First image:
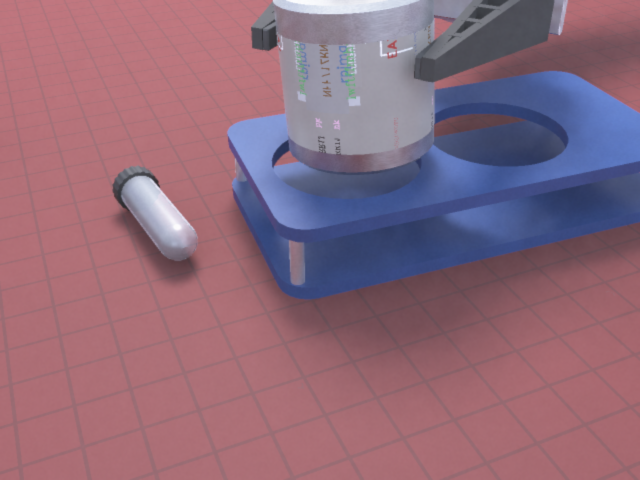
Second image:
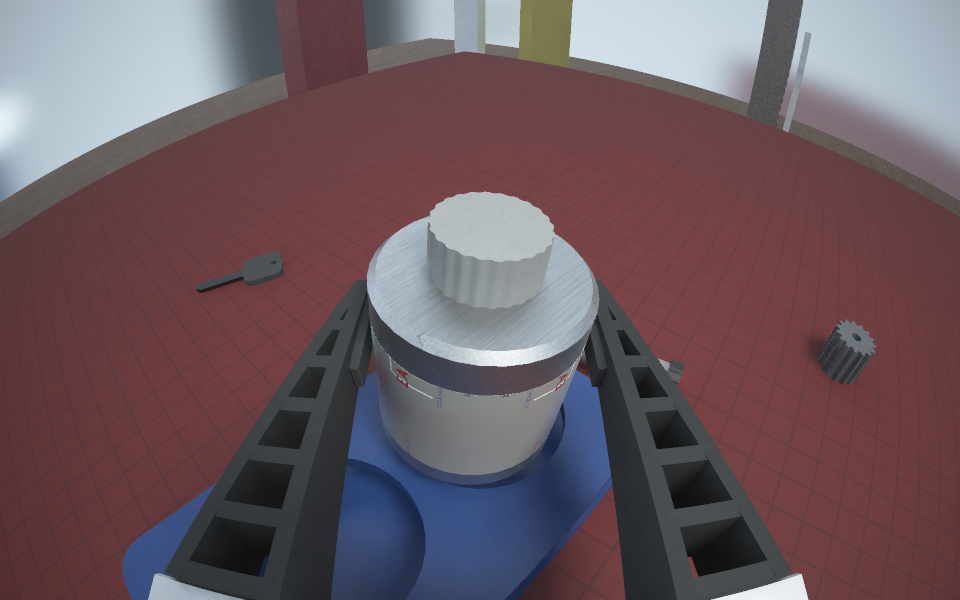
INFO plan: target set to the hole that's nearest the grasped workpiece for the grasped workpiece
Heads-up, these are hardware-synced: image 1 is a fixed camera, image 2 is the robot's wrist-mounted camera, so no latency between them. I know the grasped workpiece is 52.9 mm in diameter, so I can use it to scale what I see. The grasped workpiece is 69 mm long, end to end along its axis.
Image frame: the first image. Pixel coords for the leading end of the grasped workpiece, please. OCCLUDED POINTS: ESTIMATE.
[361, 145]
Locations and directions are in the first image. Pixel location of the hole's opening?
[346, 159]
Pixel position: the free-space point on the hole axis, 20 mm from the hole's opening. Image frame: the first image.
[347, 109]
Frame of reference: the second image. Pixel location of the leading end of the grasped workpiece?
[466, 410]
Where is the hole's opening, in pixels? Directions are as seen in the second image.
[480, 412]
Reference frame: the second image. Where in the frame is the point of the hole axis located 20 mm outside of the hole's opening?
[481, 373]
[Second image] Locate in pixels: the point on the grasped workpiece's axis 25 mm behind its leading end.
[473, 359]
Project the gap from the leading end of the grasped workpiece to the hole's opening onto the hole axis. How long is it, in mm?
5 mm
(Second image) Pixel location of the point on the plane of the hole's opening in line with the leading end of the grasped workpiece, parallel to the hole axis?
[466, 420]
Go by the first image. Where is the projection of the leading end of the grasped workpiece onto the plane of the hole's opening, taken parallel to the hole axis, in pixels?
[361, 158]
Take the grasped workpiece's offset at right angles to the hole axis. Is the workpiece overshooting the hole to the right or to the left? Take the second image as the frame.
left
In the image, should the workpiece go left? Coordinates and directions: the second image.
No
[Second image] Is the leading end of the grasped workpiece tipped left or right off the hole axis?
Left
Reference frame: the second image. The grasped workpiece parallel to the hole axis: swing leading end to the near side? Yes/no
Yes
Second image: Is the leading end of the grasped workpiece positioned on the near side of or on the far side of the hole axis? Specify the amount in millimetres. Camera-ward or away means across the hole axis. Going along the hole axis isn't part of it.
Near side, 3 mm
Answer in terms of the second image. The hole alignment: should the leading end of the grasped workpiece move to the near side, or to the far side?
Far side
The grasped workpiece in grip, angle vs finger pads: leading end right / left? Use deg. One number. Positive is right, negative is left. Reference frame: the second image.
-5
